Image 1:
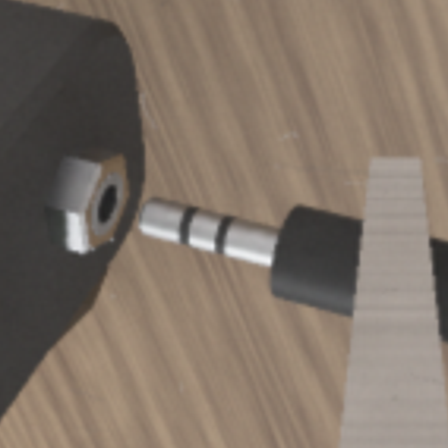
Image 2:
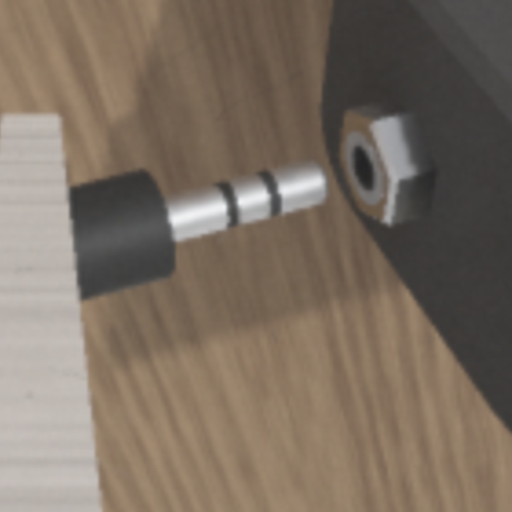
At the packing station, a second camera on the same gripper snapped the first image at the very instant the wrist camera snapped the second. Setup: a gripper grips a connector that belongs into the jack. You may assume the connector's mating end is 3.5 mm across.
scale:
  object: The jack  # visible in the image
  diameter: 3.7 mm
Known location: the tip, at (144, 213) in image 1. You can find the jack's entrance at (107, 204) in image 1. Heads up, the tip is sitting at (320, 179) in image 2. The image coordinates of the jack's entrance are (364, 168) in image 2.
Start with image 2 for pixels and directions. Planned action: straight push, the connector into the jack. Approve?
Yes. It's lined up and straight, so slide it straight in.
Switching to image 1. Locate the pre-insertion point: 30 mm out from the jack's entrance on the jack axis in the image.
(420, 285)
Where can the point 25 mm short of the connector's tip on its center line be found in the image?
(407, 281)
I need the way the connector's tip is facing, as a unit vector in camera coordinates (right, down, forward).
[-0.94, -0.19, 0.27]
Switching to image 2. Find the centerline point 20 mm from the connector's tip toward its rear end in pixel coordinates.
(79, 242)
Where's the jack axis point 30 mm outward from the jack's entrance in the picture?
(0, 262)
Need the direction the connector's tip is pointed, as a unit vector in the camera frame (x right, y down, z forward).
[0.94, -0.19, 0.27]
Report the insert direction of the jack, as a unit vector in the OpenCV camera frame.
[0.94, -0.19, 0.28]
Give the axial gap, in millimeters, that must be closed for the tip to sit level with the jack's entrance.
4 mm
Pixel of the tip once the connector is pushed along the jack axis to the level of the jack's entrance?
(364, 168)
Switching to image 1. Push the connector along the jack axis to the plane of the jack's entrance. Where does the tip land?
(107, 204)
